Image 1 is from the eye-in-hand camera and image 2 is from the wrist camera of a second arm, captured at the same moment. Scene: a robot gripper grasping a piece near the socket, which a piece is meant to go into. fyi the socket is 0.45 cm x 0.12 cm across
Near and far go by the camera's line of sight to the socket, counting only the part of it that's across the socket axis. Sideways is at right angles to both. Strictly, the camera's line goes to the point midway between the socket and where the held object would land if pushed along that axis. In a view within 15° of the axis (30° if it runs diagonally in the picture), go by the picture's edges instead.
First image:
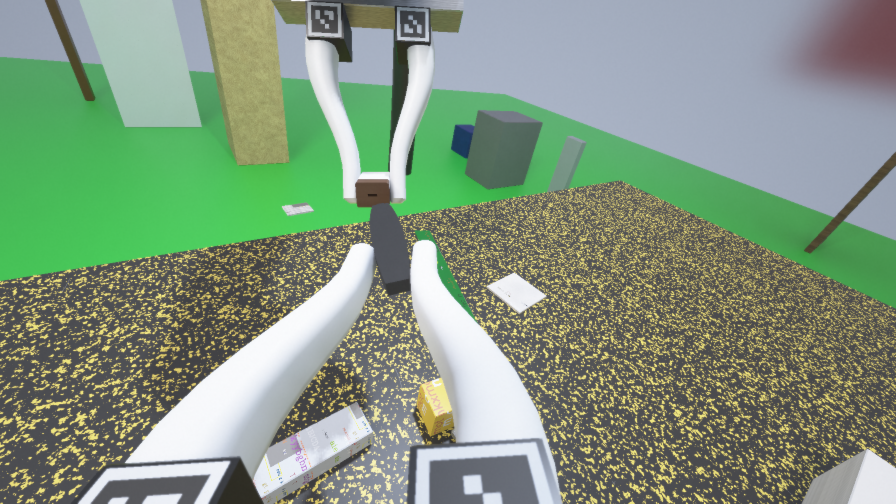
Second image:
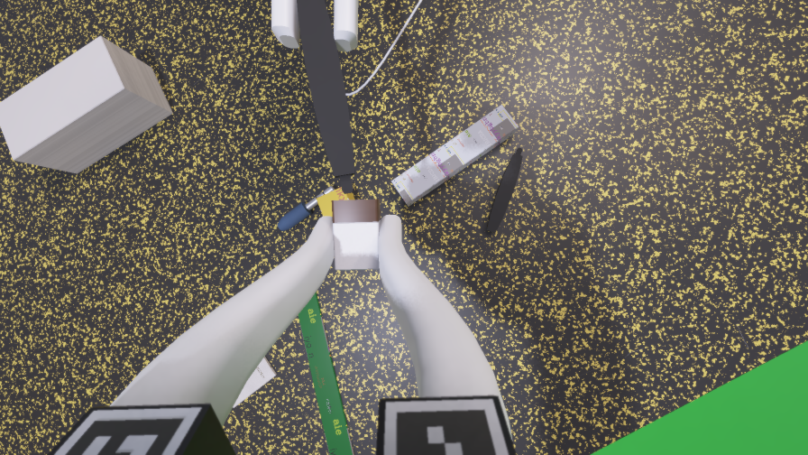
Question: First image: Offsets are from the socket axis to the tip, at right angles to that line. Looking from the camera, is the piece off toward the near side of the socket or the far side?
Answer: Far side
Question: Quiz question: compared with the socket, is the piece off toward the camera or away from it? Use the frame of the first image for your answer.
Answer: Away from it
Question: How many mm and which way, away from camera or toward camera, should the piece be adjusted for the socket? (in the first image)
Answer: 2.1 mm toward the camera.
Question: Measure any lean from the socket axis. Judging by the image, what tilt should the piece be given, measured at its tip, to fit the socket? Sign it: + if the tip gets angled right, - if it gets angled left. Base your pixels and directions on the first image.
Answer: 9°
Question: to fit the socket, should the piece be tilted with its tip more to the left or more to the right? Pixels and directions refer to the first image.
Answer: right
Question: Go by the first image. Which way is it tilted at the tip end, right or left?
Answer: left
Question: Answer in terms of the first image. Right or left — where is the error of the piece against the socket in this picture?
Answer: Right
